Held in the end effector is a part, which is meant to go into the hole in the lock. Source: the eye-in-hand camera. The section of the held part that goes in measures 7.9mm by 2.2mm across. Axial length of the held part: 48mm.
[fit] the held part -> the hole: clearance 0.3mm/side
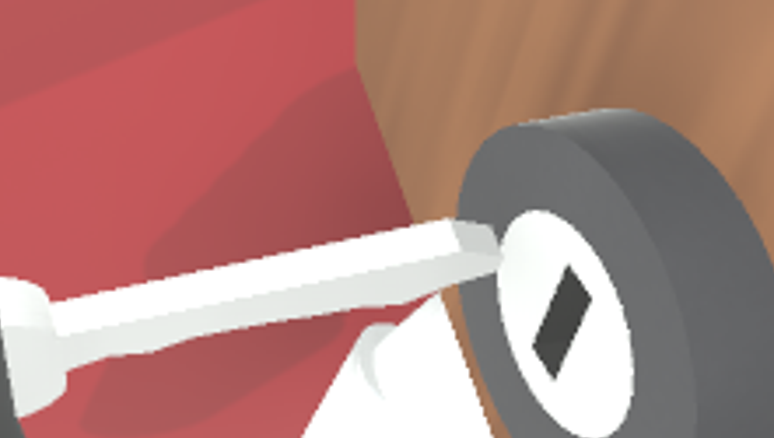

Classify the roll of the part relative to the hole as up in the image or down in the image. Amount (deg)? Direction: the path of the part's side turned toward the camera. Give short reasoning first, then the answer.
Across its leading end, its midline runs from (487, 232) to (500, 264)
Matched to the hole, that would run from (487, 235) to (501, 262)
So it's rolled about 15° down in the image
So: 15° down

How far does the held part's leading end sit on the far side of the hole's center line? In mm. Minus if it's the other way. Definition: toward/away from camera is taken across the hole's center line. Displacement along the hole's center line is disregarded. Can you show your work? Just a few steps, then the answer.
Leading end at (494, 248), hole at (561, 323)
Gap along the axis ≈ 1.4 mm
Pushed straight in, it lands at (514, 245)
Its miss has a component of 23.3 px away from the camera
Scale that way ≈ 8.2 px/mm
Offset = 23.3 / 8.2 = 2.8 mm
So: 2.8

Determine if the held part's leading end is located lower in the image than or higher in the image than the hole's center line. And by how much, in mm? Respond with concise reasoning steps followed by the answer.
Leading end at (494, 248), hole at (561, 323)
Gap along the axis ≈ 1.4 mm
Pushed straight in, it lands at (514, 245)
Its miss has a component of 85.9 px up in the image
Scale that way ≈ 16.67 px/mm
Offset = 85.9 / 16.67 = 5.2 mm
So: 5.2 mm higher

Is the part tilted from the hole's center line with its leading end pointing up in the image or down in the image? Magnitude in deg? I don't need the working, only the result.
2° up

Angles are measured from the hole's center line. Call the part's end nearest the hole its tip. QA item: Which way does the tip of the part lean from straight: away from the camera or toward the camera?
The tip leans 11° toward the camera.

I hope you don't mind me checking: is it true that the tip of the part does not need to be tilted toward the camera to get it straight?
Yes
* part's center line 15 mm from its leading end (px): (254, 299)
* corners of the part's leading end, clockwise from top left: (490, 225), (504, 257), (497, 271), (484, 240)
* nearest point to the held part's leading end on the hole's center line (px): (539, 327)
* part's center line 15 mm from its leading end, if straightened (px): (264, 289)
